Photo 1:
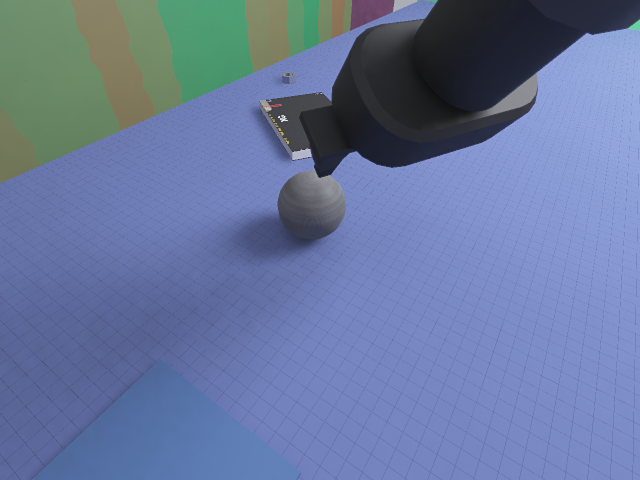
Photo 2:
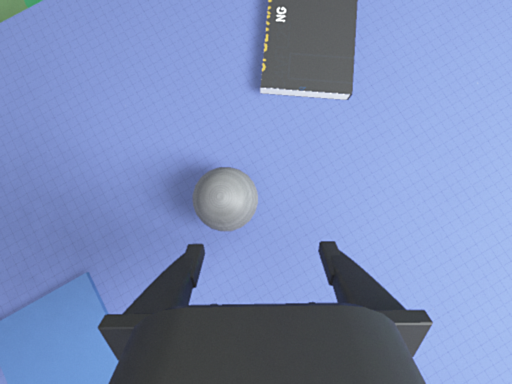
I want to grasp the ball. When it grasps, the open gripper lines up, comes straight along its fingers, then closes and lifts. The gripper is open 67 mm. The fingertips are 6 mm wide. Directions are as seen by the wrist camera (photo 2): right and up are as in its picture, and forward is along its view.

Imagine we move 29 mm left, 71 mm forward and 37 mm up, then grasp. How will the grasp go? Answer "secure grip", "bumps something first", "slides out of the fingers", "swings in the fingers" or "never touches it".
secure grip
